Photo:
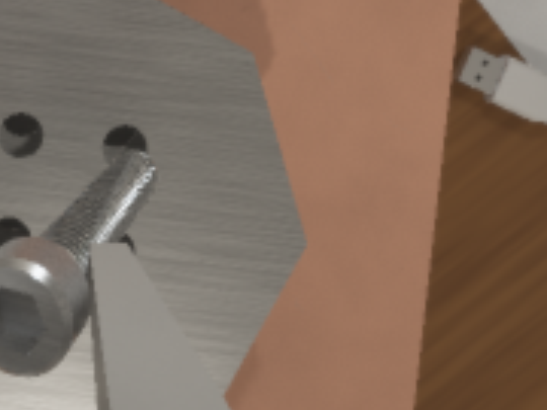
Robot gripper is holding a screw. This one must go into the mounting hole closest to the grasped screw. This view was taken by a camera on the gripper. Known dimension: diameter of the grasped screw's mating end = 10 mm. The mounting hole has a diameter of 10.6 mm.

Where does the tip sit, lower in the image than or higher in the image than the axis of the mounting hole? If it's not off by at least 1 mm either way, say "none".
higher

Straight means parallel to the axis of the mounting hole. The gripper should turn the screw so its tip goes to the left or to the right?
So the tip goes to the left.

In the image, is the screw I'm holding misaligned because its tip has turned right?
Yes

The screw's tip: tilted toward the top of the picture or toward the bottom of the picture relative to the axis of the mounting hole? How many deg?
up, 2°

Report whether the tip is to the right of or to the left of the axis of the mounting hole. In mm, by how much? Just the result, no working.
left, 2 mm
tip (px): (135, 174)
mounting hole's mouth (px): (124, 147)
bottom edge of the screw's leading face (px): (135, 198)
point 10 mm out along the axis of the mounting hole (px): (129, 158)

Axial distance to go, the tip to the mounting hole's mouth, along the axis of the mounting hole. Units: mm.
Unclear at this size: about 30 to 53 mm. A closer look would settle it.
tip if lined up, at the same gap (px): (144, 192)
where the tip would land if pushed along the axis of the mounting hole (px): (117, 132)
